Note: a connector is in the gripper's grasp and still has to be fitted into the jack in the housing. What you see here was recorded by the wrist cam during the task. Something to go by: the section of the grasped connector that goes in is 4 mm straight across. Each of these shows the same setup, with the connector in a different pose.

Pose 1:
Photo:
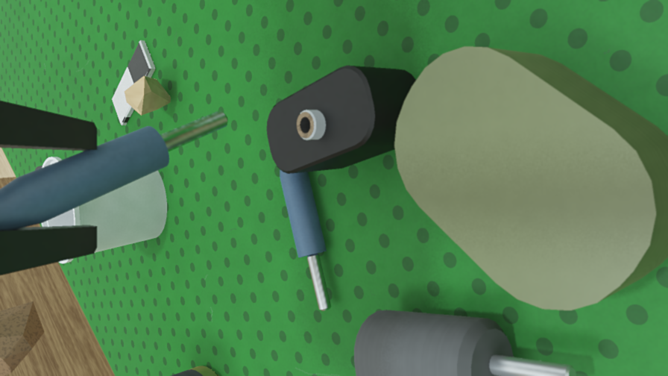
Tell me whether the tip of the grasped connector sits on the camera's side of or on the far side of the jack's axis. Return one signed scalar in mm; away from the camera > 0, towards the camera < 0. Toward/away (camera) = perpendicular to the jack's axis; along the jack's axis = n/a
-1.8

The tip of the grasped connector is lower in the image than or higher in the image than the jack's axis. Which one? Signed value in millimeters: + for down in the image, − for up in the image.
-2.1

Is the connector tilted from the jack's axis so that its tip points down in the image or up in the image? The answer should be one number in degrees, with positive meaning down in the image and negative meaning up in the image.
-18.9
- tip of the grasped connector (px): (223, 117)
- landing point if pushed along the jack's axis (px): (309, 116)

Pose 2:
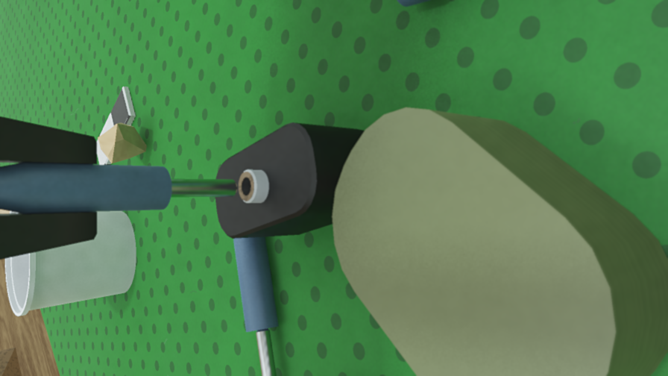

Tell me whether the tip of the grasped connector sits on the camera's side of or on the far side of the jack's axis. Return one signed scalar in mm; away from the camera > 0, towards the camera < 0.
1.5

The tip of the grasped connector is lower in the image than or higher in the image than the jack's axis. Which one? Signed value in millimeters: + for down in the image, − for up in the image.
0.4

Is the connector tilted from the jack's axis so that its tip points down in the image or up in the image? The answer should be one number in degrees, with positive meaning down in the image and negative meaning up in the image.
-0.4
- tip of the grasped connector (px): (233, 188)
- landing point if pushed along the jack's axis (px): (242, 188)
